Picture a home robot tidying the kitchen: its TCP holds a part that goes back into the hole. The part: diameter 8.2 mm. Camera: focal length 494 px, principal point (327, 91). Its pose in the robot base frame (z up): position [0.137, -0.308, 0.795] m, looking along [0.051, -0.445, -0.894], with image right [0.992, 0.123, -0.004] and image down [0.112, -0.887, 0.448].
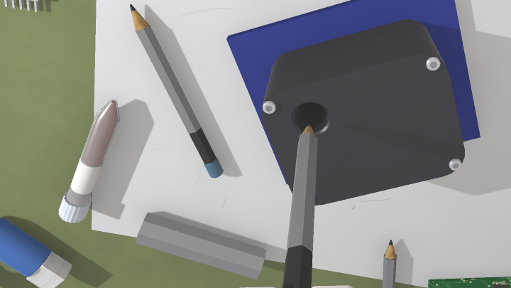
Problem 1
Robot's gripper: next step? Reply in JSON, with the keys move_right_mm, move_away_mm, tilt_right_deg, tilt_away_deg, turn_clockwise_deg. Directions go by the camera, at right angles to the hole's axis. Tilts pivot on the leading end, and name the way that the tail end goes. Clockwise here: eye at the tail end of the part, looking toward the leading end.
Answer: {"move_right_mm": 0.6, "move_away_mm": 1.1, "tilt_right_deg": 0, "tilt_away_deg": 0, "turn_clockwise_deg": 0}
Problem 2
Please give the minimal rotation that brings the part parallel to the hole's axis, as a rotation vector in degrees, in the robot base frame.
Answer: [0, 0, 0]
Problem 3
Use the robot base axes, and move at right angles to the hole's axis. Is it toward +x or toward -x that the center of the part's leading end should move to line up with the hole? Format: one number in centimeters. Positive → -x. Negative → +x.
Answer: -0.06
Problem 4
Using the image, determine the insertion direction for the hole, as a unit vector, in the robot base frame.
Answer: [0.00, 0.00, -1.00]
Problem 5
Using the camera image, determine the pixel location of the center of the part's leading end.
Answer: (309, 124)
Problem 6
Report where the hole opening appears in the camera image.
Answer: (310, 118)
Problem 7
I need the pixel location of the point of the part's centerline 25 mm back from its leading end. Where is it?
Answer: (306, 158)
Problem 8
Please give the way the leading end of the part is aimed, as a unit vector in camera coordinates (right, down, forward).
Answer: [0.01, -0.45, 0.89]
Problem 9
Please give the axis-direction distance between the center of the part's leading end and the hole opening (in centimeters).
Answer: 0.69
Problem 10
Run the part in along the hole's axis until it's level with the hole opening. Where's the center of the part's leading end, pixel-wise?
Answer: (309, 116)
